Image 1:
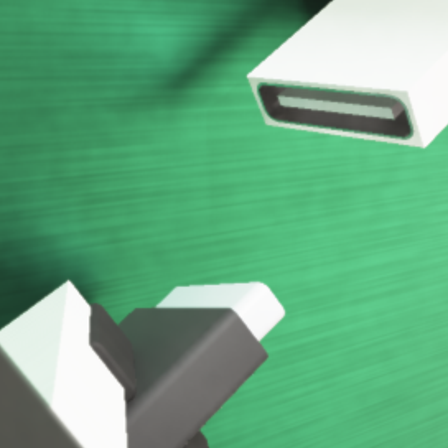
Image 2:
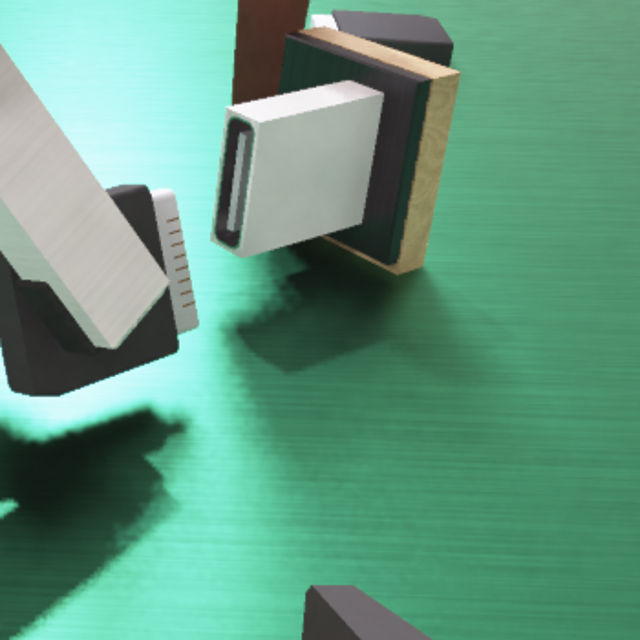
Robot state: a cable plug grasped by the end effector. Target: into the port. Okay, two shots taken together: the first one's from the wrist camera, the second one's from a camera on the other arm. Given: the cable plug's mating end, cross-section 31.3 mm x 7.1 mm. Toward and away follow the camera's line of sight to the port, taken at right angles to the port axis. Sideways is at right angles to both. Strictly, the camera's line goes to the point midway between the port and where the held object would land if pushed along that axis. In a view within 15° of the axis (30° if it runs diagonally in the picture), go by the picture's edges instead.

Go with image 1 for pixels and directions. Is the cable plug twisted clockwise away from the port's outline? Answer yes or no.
No
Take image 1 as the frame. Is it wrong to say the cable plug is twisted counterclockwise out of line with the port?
No
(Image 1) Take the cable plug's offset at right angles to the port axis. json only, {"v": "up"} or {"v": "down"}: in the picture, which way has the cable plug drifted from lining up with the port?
{"v": "down"}
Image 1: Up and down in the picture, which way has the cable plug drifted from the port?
Down
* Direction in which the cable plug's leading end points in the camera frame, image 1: [0.70, -0.61, 0.37]
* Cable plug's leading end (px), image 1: [226, 299]
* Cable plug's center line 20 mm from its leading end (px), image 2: [106, 282]
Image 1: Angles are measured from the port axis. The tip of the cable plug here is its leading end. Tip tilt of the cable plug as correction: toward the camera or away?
As correction, the tip should be tilted 2° away from the camera.
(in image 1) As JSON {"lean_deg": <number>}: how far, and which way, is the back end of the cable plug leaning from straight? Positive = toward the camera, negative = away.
{"lean_deg": -2}
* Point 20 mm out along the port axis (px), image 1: [257, 178]
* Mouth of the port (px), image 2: [233, 183]
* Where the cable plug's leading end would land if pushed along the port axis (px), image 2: [286, 227]
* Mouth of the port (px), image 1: [329, 109]
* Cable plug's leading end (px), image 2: [177, 258]
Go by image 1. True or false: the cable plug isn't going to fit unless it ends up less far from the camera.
True
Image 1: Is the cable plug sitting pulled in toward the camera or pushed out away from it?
Pushed out away from the camera, 15 mm.
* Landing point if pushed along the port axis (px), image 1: [339, 185]
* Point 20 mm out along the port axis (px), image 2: [169, 200]
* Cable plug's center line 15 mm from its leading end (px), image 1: [167, 358]
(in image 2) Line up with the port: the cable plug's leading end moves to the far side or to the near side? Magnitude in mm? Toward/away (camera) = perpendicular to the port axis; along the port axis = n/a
Far side, 12 mm
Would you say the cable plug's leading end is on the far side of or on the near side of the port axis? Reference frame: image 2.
Near side
